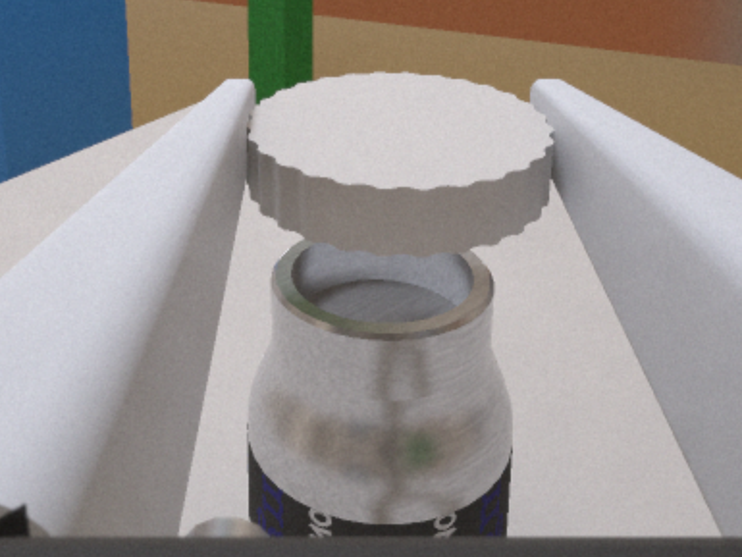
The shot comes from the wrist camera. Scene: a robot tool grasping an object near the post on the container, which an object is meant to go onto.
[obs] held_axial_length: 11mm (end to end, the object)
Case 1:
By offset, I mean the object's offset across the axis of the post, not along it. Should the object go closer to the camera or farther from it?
Farther
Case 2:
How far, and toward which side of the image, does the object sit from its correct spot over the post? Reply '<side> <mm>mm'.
right 2.4mm
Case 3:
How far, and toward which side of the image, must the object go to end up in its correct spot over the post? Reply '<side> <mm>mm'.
left 2.4mm
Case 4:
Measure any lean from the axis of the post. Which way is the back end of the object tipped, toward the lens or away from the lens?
Toward the lens
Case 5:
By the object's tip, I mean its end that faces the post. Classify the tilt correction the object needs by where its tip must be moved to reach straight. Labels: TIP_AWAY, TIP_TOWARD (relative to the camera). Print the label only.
TIP_TOWARD
